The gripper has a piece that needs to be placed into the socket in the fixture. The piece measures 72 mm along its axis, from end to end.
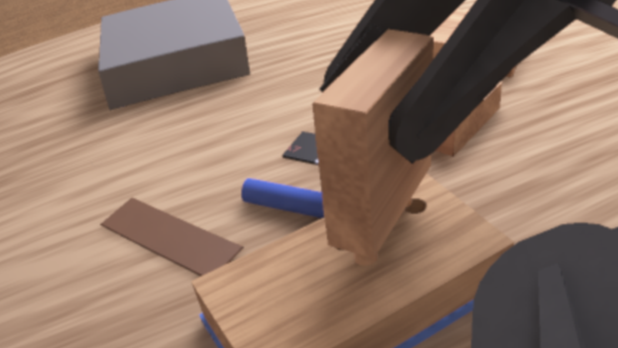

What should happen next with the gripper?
Twist the piece 31 degrees clockwise, as seen from its top. Move the piece 1 mm left and 5 mm farther from the camera. Then push it straight in.
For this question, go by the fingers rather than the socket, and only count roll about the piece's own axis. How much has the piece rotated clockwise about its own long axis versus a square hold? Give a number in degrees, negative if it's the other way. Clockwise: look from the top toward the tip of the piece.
-31
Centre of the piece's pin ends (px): [384, 229]
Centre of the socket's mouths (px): [380, 223]
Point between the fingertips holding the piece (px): [364, 126]
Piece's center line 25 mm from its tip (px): [382, 179]
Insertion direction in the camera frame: [-0.02, 0.77, 0.64]
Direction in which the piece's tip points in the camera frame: [-0.02, 0.78, 0.63]
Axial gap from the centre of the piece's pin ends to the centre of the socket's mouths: 1 mm
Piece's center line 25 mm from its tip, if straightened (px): [381, 179]
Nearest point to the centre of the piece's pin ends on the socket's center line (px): [380, 220]
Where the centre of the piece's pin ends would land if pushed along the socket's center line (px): [384, 232]
